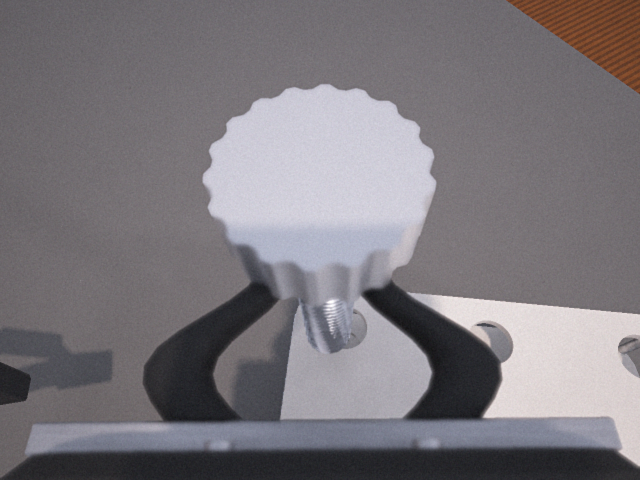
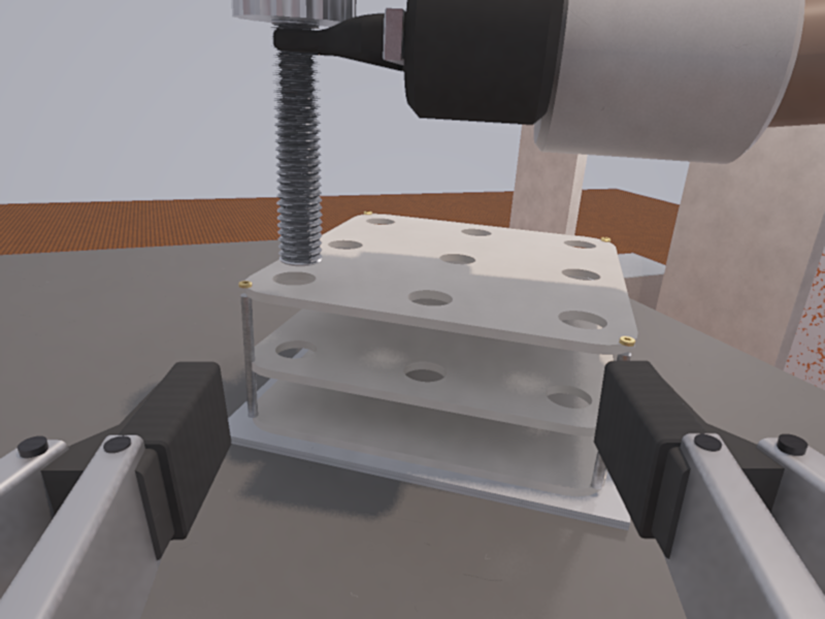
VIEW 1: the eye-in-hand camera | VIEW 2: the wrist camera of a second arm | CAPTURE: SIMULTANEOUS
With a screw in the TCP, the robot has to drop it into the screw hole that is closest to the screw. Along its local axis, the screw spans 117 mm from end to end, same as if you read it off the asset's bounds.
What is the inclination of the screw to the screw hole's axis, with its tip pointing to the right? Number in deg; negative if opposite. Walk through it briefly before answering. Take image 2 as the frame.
Tip at (300, 260)
50 mm back along its center line: (298, 149)
If it were straight, that would be at (298, 149)
The difference has a component of 0.3 px to the left
At about 2.37 px/mm, that's 0.3 / 2.37 = 0.1 mm
Its top leans asin(0.1 / 50) = 0° that way
=> 0
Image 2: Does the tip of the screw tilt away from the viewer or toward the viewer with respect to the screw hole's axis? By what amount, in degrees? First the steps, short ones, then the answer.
If it were straight, the screw would be seen about 73° from end-on
It's seen about 72° from end-on
Its top leans 73 - 72 = 1° toward the viewer, so its tip points away from the viewer
=> Away, 1°
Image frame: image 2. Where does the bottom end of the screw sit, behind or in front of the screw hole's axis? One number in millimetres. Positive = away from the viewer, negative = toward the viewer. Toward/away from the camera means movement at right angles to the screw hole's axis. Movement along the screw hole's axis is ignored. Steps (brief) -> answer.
Image 2: tip at (300, 260), screw hole at (294, 278)
Image 1: tip at (328, 332), screw hole at (345, 327)
Let g be the gap along the axis, d the offset away from image 2's camera, and s the offset to the right in image 2
s ≈ 3.2 mm
In image 2 it looks 8.3 mm out along the axis: 0.95 g + 0.32 d = 8.3
In image 1 it looks -7.0 mm across the axis (right is positive): 0.88 d + 0.47 s = -7.0
Solving: g = 12.0 mm, d = -9.7 mm
=> -9.7
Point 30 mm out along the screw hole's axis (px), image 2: (292, 217)
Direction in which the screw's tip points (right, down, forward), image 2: [-0.05, 0.92, 0.39]
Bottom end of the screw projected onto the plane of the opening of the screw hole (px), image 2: (301, 284)
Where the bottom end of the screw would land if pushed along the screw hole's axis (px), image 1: (328, 340)
